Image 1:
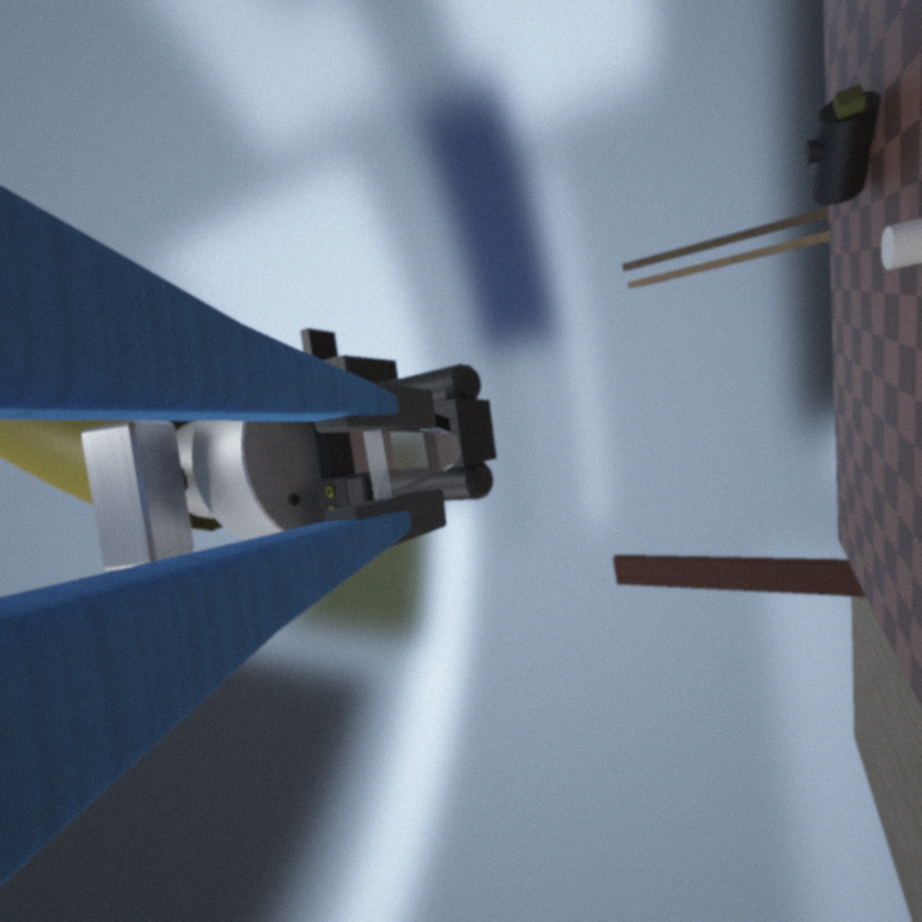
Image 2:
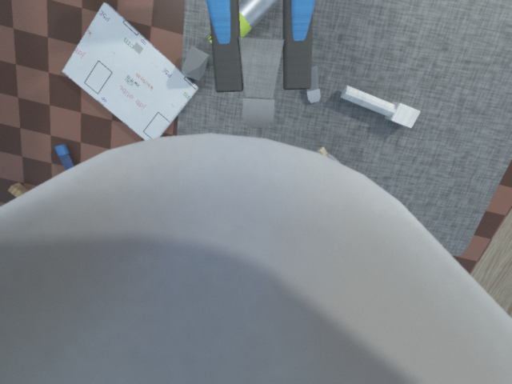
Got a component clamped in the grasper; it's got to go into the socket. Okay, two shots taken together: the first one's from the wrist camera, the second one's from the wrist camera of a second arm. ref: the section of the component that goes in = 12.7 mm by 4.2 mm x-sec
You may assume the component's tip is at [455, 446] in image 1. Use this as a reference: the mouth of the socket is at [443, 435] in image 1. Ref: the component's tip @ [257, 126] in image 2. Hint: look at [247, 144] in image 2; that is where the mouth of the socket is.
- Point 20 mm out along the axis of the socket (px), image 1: [404, 439]
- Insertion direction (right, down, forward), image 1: [0.51, -0.11, 0.85]
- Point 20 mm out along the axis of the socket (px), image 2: [246, 92]
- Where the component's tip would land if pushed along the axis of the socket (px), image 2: [257, 140]
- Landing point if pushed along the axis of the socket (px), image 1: [465, 445]

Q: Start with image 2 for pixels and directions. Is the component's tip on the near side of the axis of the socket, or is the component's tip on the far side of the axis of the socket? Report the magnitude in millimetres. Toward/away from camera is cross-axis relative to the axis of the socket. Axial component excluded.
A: Far side, 7 mm

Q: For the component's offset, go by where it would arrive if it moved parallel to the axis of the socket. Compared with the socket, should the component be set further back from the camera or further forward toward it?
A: Further forward

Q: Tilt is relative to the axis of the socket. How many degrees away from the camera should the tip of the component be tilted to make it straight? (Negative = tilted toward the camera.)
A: -3°

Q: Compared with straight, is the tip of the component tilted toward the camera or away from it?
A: The tip is tilted 3° away from the camera.

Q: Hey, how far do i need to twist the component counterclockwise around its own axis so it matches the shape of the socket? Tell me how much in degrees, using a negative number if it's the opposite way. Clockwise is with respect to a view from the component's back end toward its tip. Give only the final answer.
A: 0

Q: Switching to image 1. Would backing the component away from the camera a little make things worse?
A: No
